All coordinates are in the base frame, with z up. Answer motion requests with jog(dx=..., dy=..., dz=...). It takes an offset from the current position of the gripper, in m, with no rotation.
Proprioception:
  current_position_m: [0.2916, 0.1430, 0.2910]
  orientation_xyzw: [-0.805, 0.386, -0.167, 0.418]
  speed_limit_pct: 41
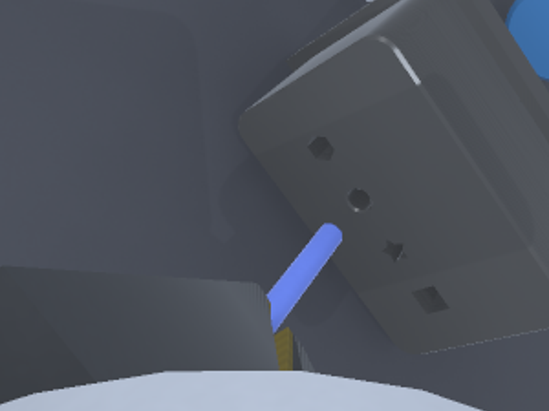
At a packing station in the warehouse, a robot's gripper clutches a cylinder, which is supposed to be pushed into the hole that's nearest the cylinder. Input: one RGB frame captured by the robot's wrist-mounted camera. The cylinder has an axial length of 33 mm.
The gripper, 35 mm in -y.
jog(dx=0.0000, dy=-0.0350, dz=0.0000)
